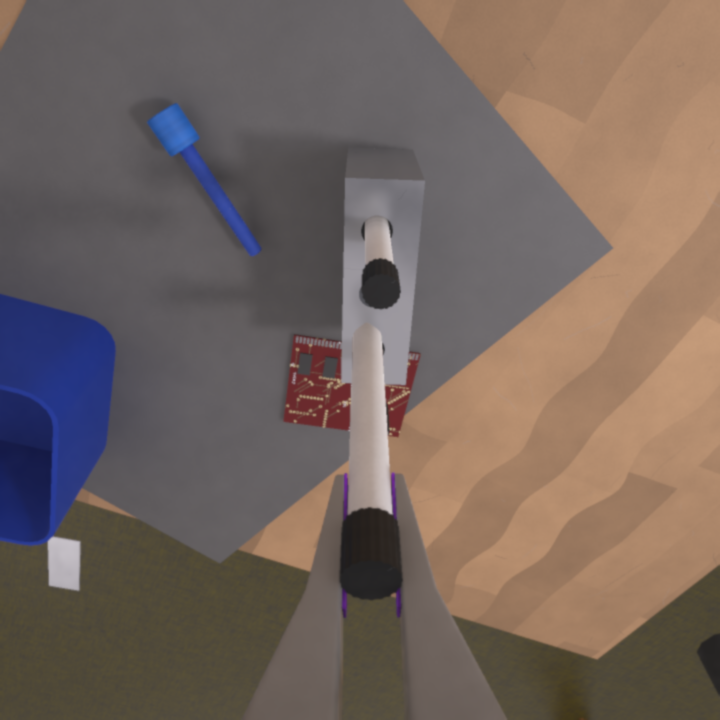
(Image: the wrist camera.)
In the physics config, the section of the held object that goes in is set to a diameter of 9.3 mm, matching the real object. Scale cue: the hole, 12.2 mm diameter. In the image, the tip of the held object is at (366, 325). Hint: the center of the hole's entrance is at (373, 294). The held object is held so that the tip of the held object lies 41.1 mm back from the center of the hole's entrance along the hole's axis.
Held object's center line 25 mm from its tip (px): (367, 365)
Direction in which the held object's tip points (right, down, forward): [0.00, -0.53, 0.85]
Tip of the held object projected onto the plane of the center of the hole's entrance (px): (366, 276)
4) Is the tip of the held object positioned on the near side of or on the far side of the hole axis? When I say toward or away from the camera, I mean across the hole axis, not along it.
Near side
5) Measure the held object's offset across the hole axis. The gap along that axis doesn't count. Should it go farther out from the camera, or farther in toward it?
Farther out from the camera, 8 mm.
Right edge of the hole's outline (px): (388, 293)
